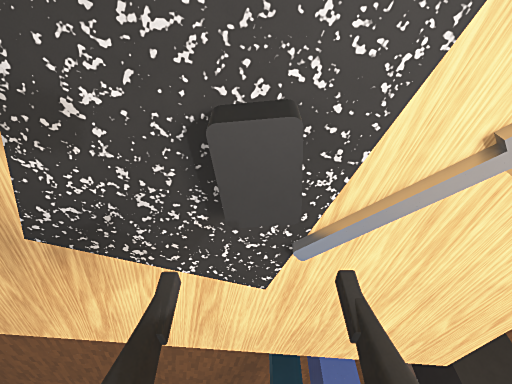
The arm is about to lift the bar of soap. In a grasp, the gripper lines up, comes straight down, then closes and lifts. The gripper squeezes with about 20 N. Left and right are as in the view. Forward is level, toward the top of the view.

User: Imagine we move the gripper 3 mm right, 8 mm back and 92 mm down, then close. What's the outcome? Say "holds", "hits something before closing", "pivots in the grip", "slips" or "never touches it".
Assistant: holds

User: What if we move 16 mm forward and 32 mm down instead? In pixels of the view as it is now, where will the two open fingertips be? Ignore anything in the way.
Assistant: [188, 203] and [327, 201]

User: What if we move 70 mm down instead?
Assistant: [202, 181] and [311, 180]

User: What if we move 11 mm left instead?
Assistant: [156, 277] and [312, 275]
